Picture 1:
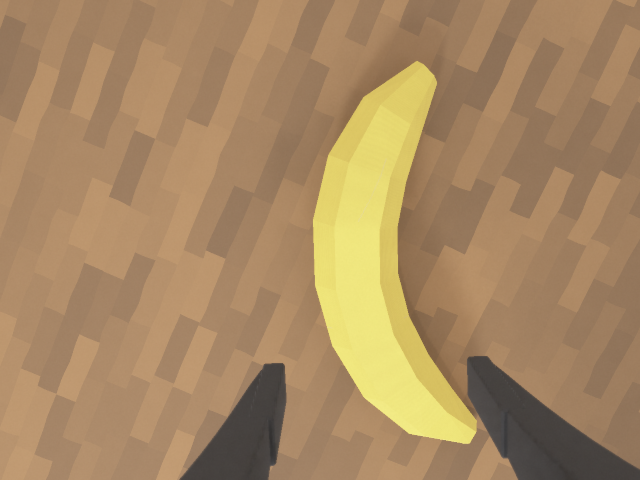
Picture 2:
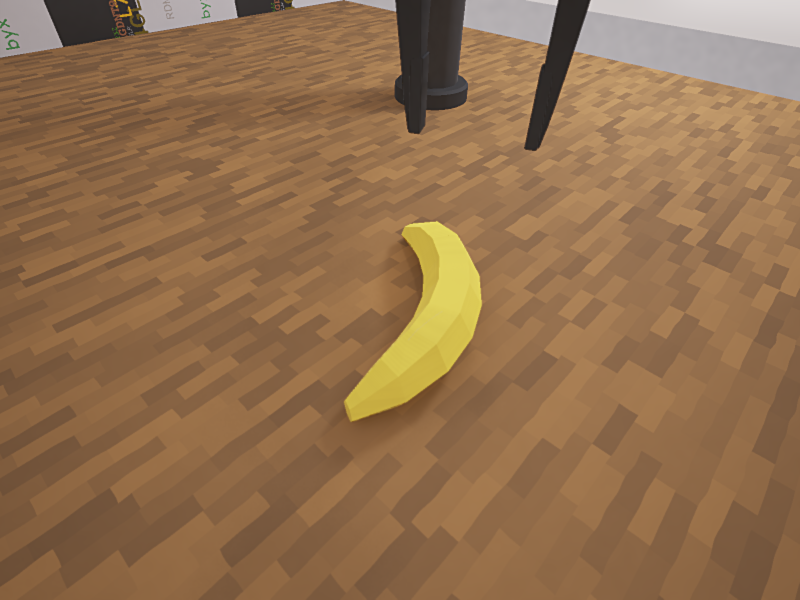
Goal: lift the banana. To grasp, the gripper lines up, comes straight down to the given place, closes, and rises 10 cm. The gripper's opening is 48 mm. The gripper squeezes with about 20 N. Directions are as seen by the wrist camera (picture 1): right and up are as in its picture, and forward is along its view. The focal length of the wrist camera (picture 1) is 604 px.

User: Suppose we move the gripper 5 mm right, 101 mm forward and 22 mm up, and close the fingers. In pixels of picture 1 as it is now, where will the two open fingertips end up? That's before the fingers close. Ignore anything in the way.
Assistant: (309, 276) and (421, 271)

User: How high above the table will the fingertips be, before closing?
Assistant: 10 mm

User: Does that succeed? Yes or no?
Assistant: Yes

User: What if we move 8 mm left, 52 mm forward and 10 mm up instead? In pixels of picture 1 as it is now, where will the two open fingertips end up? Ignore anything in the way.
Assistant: (271, 318) and (407, 313)

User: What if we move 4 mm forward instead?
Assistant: (286, 379) and (463, 373)

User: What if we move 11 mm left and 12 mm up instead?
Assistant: (244, 337) and (424, 330)
